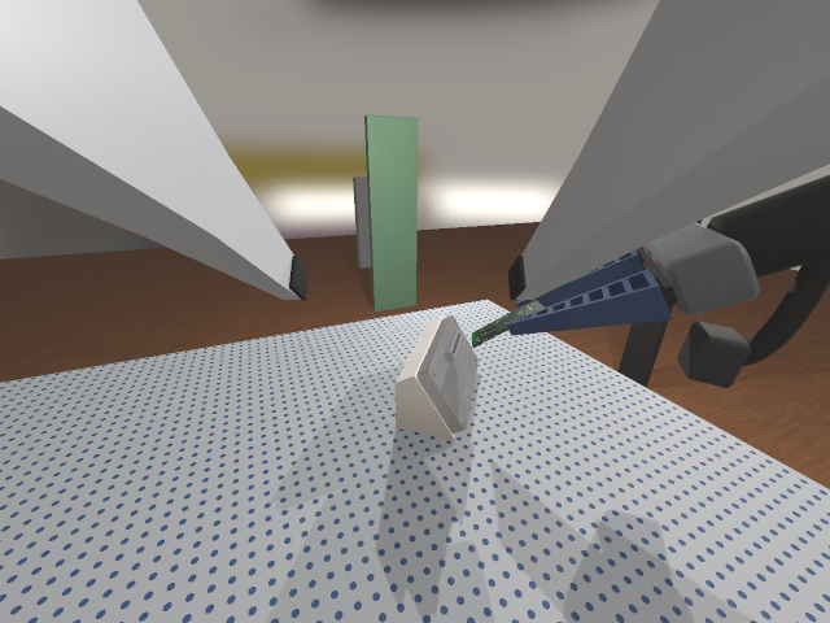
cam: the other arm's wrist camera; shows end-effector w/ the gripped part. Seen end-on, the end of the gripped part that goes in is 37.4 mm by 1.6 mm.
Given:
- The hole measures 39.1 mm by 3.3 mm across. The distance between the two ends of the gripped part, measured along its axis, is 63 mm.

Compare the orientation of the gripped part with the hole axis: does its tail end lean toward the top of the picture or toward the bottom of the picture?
up
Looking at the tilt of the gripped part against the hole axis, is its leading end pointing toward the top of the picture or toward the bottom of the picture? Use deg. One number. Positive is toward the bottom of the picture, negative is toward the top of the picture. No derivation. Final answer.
5.9
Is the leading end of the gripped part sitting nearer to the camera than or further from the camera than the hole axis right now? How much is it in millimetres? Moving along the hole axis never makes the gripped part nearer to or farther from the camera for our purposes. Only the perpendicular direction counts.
Hard to tell from this view: somewhere between 0.0 mm and 14.0 mm further. A closer look or another angle would help.
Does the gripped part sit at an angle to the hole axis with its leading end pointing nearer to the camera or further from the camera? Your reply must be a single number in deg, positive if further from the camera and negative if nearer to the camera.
-9.0
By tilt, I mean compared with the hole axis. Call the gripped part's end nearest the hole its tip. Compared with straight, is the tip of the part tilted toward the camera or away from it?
The tip is tilted 9.0° toward the camera.
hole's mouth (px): [456, 343]
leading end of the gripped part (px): [472, 340]
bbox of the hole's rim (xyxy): [452, 331, 460, 355]
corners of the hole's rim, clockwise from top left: [459, 331], [460, 334], [454, 355], [452, 352]
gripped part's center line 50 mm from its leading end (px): [525, 311]
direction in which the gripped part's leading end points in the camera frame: [-0.84, 0.49, 0.24]
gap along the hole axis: 13.0 mm
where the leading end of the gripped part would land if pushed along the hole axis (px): [459, 345]
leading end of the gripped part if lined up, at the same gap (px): [470, 337]
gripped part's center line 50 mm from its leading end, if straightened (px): [528, 317]
